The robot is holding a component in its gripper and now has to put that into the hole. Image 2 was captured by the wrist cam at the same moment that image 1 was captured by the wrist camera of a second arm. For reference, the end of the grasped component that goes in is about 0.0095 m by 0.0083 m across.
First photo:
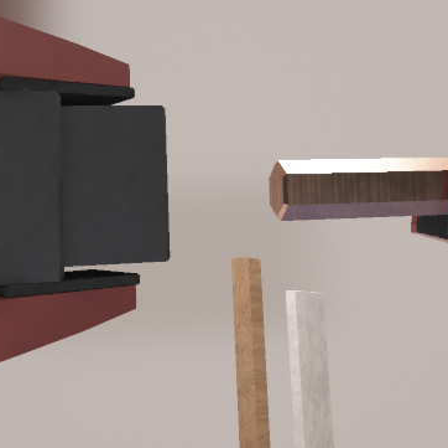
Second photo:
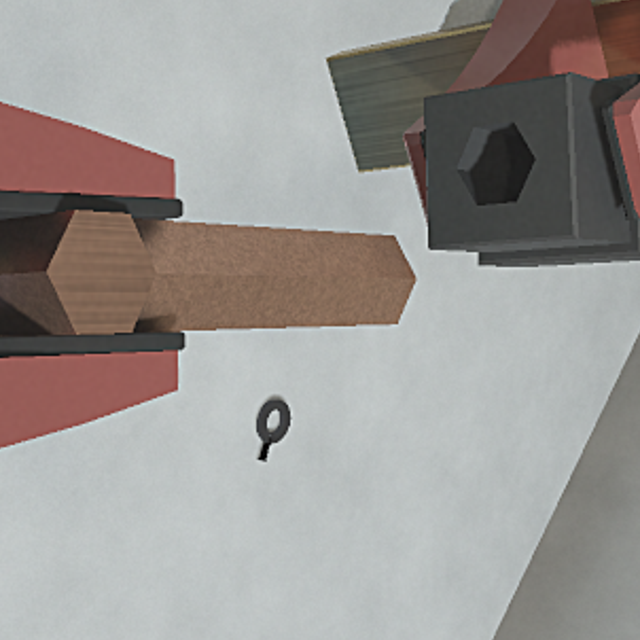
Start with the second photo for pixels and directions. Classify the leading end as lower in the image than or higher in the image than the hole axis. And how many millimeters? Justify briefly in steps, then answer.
Leading end at (379, 281), hole at (495, 164)
Gap along the axis ≈ 20.5 mm
Pushed straight in, it lands at (494, 282)
Its miss has a component of 118.5 px toward the bottom of the picture
Scale that way ≈ 9.26 px/mm
Offset = 118.5 / 9.26 = 12.8 mm
So: 12.8 mm lower
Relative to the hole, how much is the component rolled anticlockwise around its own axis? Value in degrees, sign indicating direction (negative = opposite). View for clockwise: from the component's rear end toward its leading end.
0
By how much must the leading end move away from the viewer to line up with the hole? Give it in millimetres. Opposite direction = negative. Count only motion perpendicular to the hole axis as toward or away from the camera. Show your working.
The second photo: leading end at (379, 281), hole at (495, 164)
The first photo: leading end at (275, 190), hole at (158, 186)
Let g be the gap along the axis, d the offset away from the second photo's camera, and s the offset downward in the second photo
s ≈ 12.8 mm
In the second photo it looks 8.9 mm out along the axis: 0.53 g + 0.84 d - 0.08 s = 8.9
In the first photo it looks 18.5 mm out along the axis: 0.99 g + 0.03 d - 0.14 s = 18.5
Solving: g = 20.5 mm, d = -1.1 mm
So: +1.1
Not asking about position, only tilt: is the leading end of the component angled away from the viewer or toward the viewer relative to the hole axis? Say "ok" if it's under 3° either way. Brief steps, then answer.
If it were straight, the component would be seen about 37° from end-on
It's seen about 37° from end-on
Its rear end leans 37 - 37 = 0°
So: ok
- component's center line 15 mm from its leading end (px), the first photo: (364, 188)
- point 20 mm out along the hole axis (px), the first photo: (300, 182)
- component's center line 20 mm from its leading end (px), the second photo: (230, 278)
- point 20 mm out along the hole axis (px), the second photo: (383, 146)
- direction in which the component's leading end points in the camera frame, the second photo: [0.64, 0.05, 0.77]
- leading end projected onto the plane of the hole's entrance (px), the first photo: (146, 194)
